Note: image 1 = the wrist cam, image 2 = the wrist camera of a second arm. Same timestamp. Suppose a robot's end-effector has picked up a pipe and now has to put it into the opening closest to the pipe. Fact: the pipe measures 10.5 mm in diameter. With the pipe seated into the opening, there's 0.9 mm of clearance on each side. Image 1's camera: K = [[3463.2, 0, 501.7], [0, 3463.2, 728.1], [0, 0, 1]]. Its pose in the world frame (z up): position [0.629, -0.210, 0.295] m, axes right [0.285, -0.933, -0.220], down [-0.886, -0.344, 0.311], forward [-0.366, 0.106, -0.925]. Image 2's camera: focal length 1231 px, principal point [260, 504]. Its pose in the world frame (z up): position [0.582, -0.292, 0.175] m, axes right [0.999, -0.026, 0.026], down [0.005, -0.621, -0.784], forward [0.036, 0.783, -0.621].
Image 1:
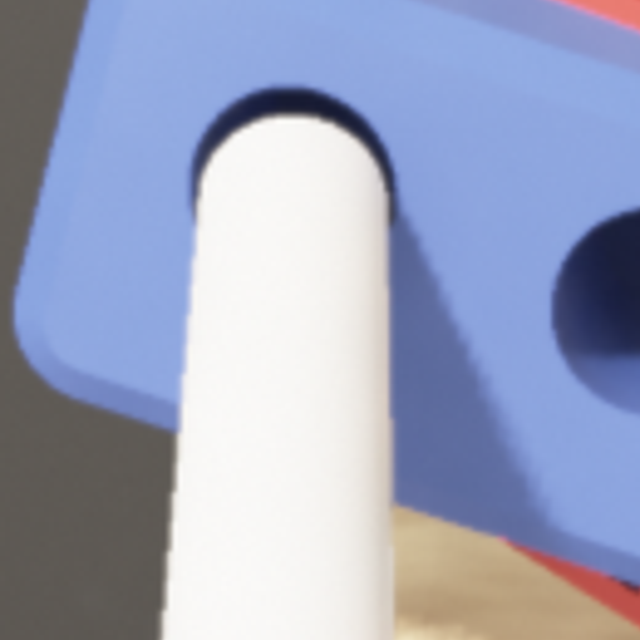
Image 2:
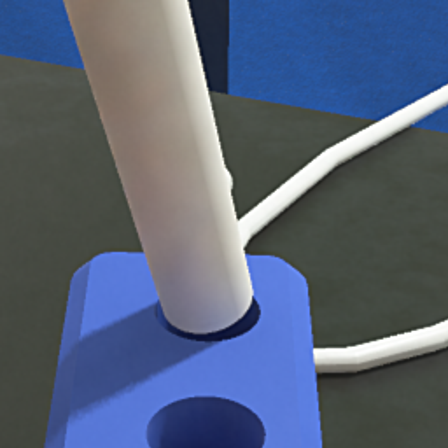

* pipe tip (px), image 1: [293, 203]
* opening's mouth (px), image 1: [292, 192]
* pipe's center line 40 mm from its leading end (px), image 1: [281, 570]
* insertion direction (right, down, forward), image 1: [0.14, -0.33, 0.93]
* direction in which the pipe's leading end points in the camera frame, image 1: [-0.04, -0.56, 0.83]
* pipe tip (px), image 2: [207, 297]
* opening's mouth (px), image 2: [207, 310]
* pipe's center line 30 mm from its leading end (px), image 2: [147, 81]
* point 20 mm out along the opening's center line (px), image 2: [209, 150]
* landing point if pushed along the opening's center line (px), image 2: [206, 313]
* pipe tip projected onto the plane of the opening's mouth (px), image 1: [300, 196]
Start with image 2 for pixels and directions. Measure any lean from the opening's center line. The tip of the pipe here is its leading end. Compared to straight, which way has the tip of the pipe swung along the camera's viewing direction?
Away from the camera
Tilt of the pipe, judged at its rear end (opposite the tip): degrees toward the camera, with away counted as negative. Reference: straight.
14°
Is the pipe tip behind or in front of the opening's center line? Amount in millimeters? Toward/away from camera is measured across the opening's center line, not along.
in front, 0.5 mm
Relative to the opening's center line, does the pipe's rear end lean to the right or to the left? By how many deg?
left, 11°
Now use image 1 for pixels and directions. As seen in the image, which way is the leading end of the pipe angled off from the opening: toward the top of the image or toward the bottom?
top
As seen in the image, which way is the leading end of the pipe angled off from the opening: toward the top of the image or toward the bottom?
top
